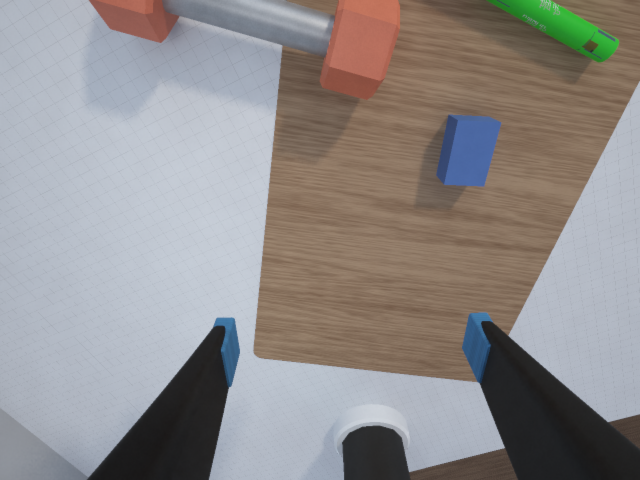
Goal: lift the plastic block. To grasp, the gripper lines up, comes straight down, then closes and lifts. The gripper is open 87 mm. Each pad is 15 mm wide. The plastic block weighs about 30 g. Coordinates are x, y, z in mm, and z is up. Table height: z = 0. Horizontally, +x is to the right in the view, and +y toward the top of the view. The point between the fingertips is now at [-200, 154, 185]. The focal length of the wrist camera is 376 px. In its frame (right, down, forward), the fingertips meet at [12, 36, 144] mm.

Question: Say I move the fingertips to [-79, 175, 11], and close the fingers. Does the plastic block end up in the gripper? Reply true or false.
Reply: true

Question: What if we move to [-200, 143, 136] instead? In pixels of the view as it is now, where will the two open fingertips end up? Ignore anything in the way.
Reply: [258, 283] and [428, 280]

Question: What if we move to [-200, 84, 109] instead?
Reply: [271, 335] and [404, 332]

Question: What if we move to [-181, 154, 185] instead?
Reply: [286, 334] and [514, 330]

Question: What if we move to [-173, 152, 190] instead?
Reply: [308, 346] and [540, 342]
